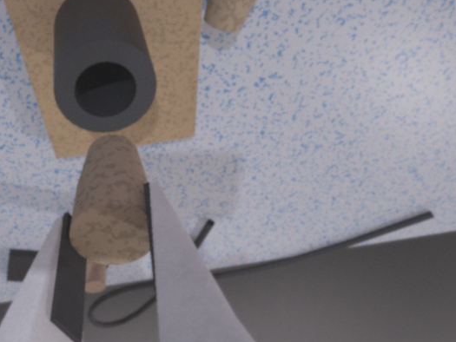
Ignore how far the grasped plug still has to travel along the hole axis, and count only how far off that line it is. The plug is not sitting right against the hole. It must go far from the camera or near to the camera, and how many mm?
Near to the camera, by 5.4 mm.
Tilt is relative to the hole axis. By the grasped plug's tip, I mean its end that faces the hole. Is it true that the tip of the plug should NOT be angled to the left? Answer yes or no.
no
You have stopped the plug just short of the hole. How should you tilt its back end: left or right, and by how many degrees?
Right, 4°
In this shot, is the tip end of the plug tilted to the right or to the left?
It's tilted to the right.
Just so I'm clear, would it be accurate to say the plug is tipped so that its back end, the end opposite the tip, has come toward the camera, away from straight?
Yes
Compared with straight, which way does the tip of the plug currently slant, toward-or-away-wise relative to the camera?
Away from the camera
